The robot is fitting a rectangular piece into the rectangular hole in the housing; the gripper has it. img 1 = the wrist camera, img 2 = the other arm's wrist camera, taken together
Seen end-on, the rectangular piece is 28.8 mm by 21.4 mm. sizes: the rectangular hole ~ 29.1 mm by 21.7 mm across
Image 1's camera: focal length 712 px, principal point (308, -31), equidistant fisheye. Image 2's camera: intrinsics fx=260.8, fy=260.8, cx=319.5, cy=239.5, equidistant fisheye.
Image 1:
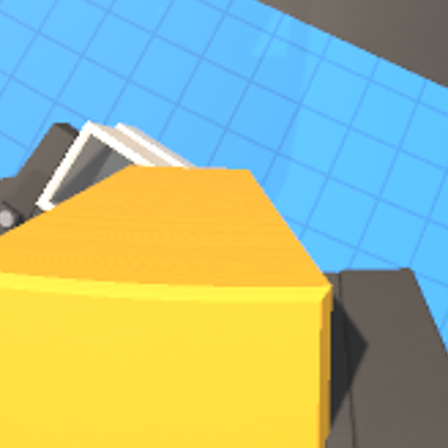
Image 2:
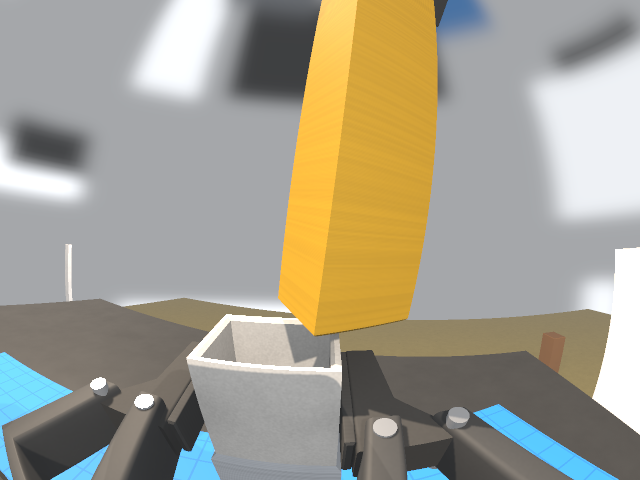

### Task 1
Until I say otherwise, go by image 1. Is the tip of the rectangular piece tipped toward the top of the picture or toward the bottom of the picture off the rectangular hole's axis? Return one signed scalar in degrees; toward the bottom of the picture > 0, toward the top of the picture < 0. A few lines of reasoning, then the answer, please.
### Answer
Tip at (188, 210)
50 mm back along its center line: (179, 245)
If it were straight, that would be at (148, 225)
The difference has a component of 18.8 px toward the bottom of the picture
At about 5.53 px/mm, that's 18.8 / 5.53 = 3.4 mm
Its back end leans asin(3.4 / 50) = 4° that way, so its tip points toward the top of the picture
Answer: -4
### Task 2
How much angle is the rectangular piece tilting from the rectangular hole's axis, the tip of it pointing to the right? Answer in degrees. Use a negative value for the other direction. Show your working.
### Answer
Tip at (188, 210)
50 mm back along its center line: (179, 245)
If it were straight, that would be at (148, 225)
The difference has a component of 30.1 px to the right
At about 5.58 px/mm, that's 30.1 / 5.58 = 5.4 mm
Its back end leans asin(5.4 / 50) = 6° that way, so its tip points to the left
Answer: -6
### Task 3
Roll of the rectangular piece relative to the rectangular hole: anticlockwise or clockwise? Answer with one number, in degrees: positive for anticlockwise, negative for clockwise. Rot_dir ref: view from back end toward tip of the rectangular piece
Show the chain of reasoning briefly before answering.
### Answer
Across its tip, its midline runs from (134, 207) to (243, 211)
Matched to the rectangular hole, that would run from (141, 180) to (235, 238)
So it's rolled about 30° anticlockwise
Answer: 30
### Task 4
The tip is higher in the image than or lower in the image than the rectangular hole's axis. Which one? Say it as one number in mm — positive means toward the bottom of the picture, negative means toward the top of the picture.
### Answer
1.6
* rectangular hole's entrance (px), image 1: (114, 199)
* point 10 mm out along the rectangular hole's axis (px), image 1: (104, 200)
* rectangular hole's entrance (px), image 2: (270, 338)
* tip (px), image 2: (342, 312)
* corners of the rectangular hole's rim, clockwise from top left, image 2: (230, 317), (329, 322), (330, 365), (198, 354)
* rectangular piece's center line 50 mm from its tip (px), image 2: (368, 124)
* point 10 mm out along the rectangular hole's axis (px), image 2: (268, 301)
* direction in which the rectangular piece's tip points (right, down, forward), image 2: [-0.13, 0.98, 0.13]
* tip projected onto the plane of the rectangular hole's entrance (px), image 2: (341, 325)
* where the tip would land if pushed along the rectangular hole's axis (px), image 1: (190, 209)
